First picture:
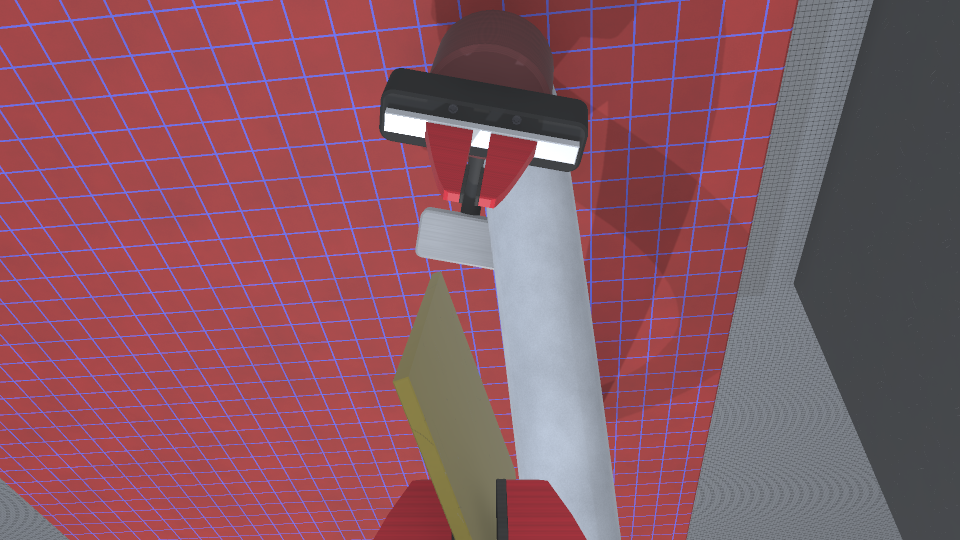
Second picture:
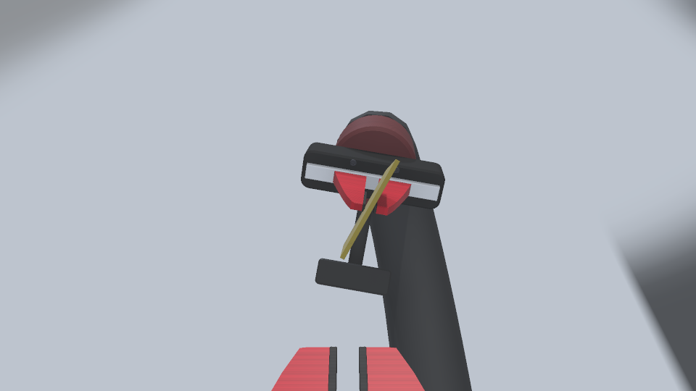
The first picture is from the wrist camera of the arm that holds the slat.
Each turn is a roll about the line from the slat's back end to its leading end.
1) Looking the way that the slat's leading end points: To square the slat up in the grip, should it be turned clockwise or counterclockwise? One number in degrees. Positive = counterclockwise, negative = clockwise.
-20
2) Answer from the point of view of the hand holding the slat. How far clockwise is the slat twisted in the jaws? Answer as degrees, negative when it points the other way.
-20
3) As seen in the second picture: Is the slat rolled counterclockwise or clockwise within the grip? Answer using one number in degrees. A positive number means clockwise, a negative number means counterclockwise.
20
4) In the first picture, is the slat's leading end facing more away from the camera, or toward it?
away
